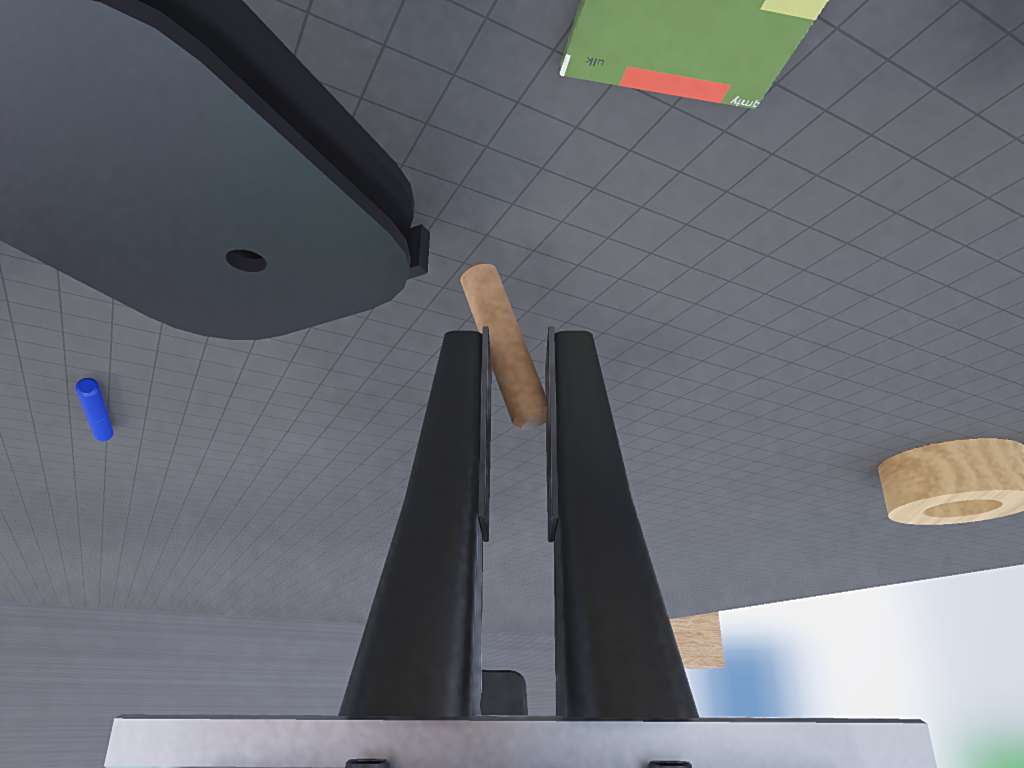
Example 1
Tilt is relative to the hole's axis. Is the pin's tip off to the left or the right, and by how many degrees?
The left, 18°

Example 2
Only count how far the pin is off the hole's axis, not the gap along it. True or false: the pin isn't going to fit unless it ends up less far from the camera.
False

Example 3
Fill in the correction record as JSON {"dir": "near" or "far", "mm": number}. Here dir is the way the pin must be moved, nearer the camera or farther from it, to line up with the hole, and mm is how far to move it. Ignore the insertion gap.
{"dir": "far", "mm": 13}

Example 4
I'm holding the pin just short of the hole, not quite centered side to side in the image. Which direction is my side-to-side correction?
Leftward.
